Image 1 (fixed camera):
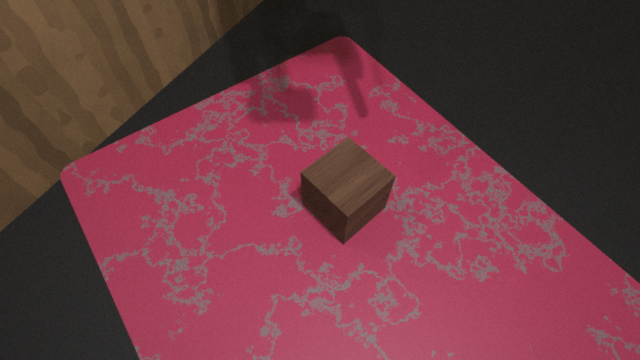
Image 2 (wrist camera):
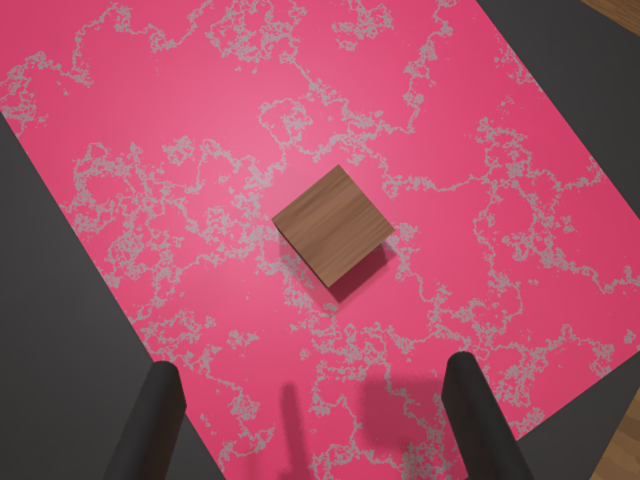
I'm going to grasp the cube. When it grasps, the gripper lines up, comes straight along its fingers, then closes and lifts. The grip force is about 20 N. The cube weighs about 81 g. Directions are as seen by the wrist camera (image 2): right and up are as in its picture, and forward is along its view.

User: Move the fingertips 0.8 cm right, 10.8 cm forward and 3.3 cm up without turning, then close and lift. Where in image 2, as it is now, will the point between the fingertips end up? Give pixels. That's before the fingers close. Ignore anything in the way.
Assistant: [330, 256]

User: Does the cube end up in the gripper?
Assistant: No

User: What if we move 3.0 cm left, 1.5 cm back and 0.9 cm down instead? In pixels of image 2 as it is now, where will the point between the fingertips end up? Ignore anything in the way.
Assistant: [199, 431]

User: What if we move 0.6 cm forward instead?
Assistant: [314, 372]
